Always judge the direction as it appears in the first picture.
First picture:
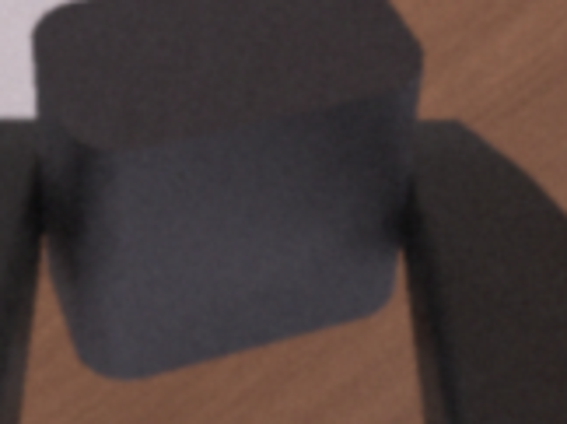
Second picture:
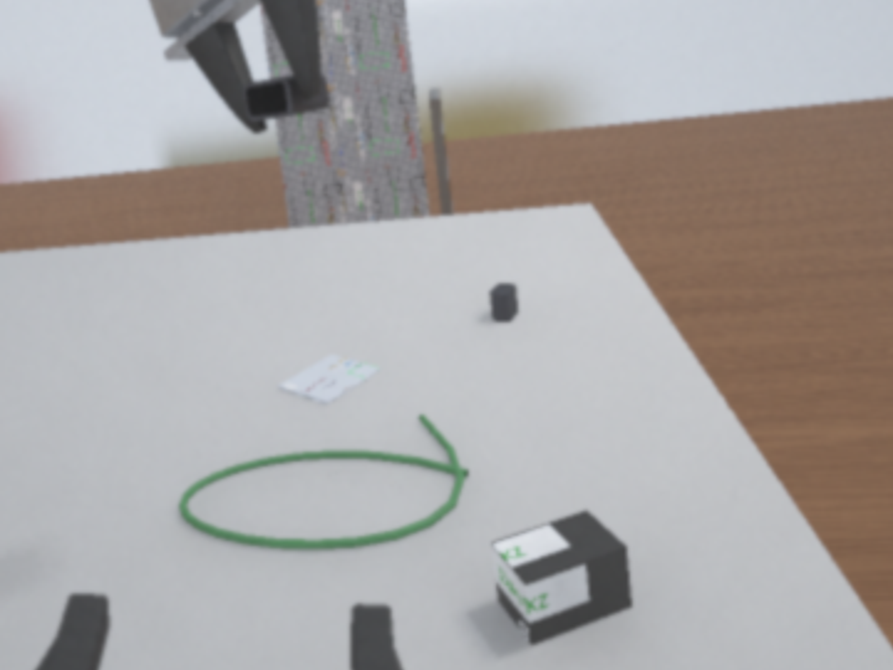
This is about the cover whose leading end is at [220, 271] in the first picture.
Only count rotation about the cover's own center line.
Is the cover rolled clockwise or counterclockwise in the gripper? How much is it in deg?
Counterclockwise, 20°

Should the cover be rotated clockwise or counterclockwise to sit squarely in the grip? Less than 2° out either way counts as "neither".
Clockwise
